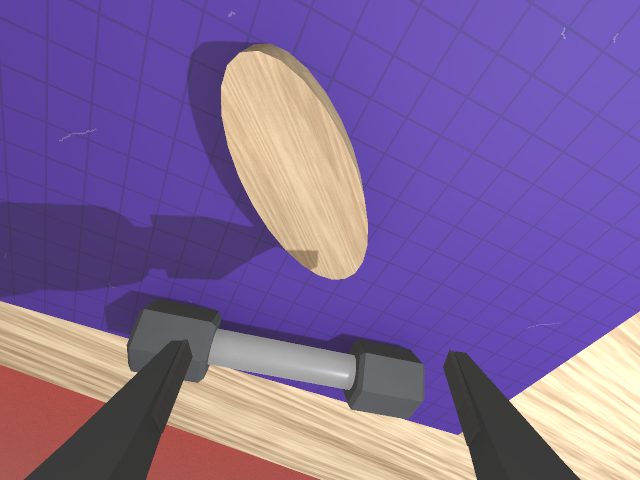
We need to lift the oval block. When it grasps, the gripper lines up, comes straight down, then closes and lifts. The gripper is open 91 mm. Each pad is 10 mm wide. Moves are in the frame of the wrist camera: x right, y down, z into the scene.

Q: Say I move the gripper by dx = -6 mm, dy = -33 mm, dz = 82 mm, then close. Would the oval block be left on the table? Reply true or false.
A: true
